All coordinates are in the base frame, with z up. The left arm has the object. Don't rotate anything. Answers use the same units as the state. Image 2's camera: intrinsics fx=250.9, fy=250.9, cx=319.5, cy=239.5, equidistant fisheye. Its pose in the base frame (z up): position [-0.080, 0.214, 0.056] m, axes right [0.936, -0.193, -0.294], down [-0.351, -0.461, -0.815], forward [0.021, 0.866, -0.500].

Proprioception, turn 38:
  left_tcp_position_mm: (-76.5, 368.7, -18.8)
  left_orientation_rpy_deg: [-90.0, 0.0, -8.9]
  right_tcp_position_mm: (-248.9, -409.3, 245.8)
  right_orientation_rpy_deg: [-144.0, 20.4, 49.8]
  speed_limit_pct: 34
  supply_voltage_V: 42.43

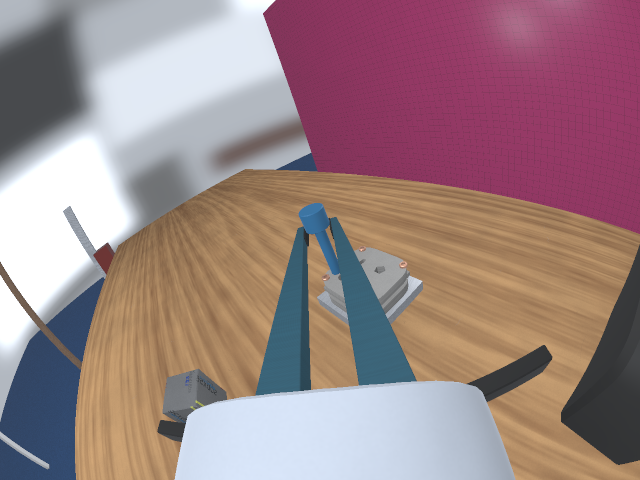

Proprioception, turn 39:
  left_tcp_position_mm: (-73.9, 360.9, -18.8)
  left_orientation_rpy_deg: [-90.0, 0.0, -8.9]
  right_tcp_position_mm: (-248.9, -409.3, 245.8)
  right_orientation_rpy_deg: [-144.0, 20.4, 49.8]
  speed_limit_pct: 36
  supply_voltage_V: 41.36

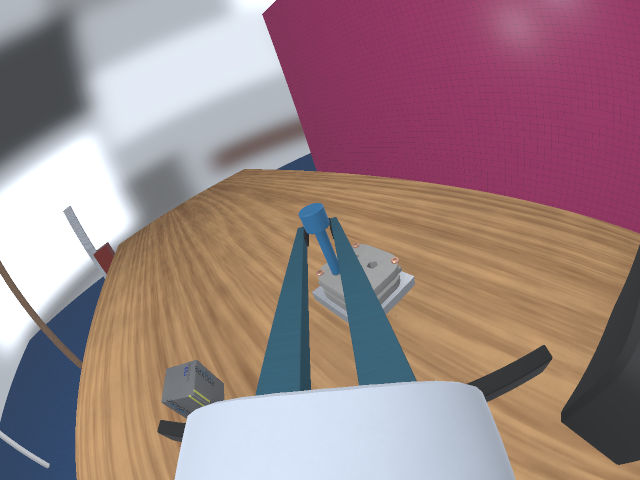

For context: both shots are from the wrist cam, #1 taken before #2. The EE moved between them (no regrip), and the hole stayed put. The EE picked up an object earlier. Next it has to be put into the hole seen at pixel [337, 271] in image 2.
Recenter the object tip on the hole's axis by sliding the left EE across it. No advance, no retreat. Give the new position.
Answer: (-73.5, 362.4, -18.8)
